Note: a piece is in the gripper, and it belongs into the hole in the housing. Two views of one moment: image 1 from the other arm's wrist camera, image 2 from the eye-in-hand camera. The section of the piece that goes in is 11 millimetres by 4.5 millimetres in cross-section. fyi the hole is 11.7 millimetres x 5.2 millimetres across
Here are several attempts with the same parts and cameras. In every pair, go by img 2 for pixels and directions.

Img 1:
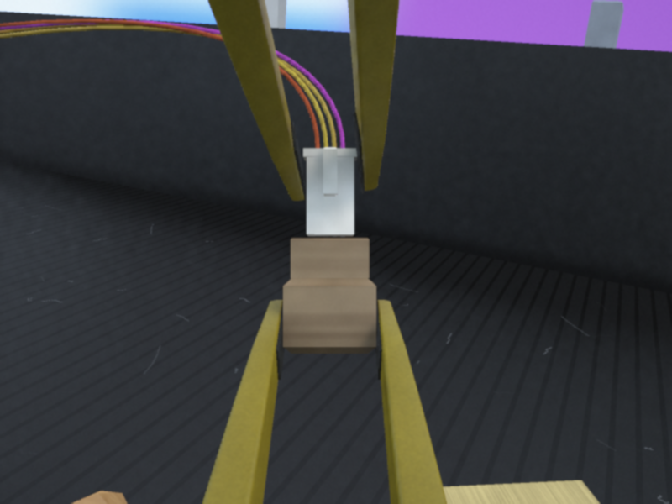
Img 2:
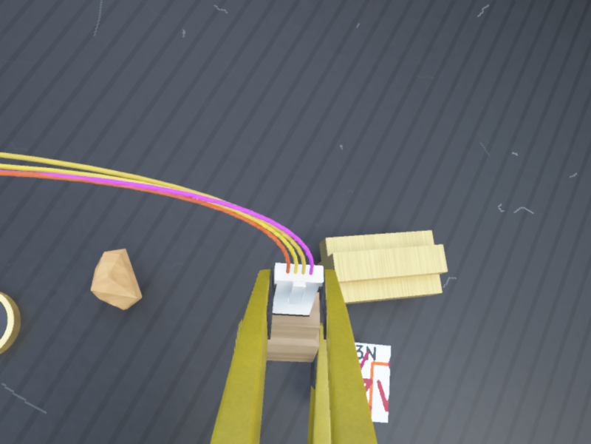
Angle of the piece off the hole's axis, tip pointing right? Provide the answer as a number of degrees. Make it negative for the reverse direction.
0
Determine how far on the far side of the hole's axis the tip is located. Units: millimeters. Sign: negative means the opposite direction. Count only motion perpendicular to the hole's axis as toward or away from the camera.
0
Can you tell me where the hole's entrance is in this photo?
(289, 307)
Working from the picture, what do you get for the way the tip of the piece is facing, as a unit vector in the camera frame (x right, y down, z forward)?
[-0.13, 0.57, 0.81]

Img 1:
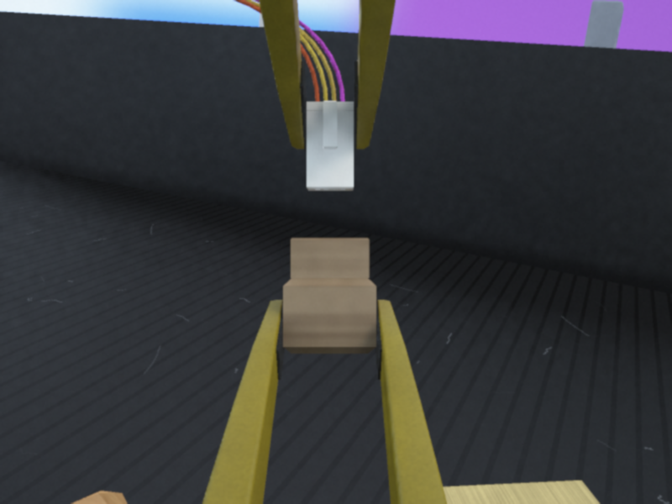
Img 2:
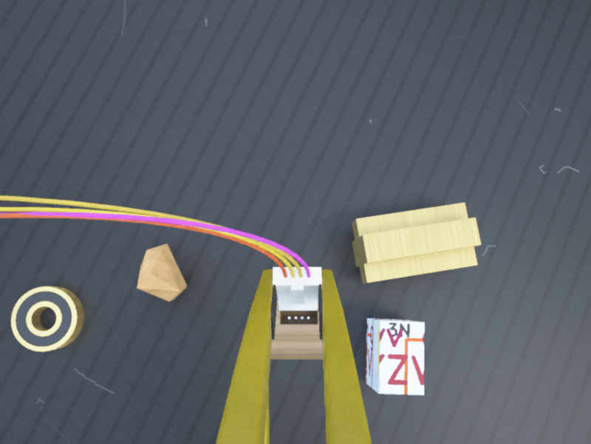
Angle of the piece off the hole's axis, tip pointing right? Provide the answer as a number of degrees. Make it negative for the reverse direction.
0
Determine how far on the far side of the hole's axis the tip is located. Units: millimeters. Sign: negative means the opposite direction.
0
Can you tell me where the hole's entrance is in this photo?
(298, 316)
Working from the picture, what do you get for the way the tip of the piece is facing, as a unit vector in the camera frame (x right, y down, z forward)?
[0.01, 0.48, 0.88]

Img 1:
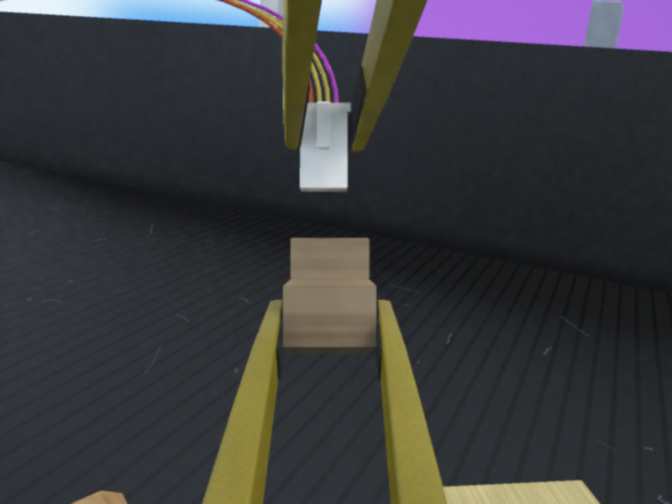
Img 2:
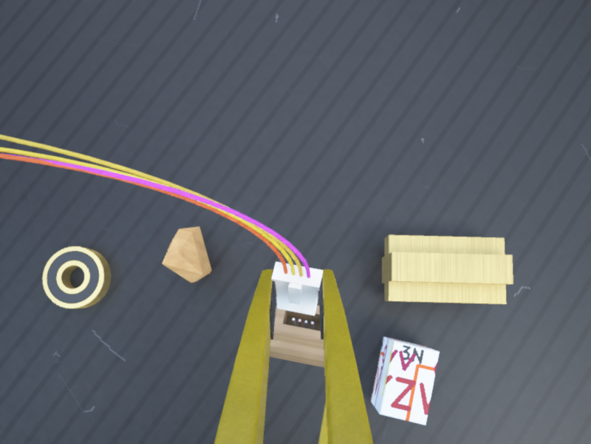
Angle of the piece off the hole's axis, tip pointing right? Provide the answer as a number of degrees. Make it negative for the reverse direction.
-1
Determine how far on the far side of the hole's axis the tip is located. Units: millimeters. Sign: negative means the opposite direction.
0
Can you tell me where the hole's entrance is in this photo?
(302, 319)
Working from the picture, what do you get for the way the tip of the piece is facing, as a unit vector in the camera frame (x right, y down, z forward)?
[0.00, 0.52, 0.85]

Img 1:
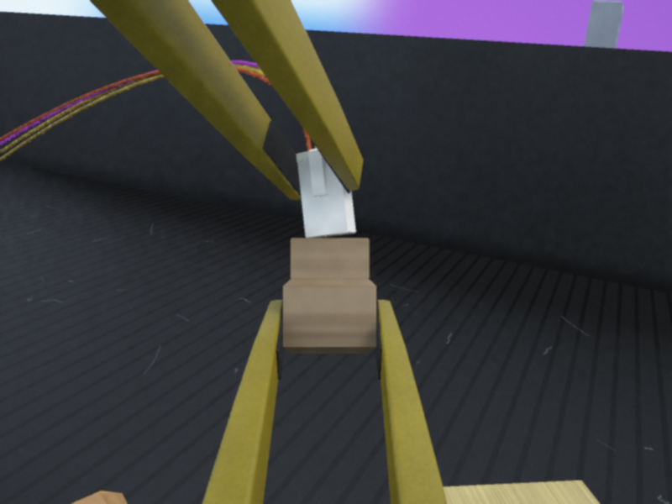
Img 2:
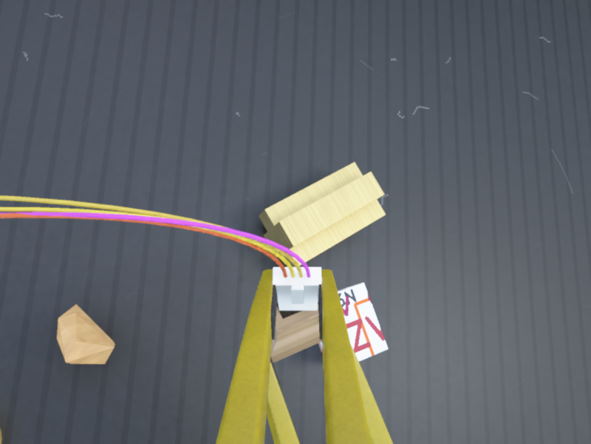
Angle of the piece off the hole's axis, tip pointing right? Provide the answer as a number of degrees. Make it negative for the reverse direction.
+5
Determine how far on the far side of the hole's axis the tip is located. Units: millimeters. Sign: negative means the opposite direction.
0
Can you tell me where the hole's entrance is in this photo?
(297, 303)
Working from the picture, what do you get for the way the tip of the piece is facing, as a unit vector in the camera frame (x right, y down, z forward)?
[0.01, 0.48, 0.88]
